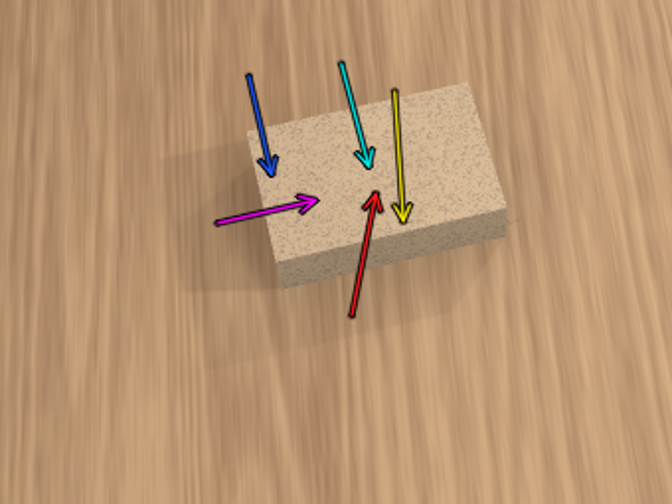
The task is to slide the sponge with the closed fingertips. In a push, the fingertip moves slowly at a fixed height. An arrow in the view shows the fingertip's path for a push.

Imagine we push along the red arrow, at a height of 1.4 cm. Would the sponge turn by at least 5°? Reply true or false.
false
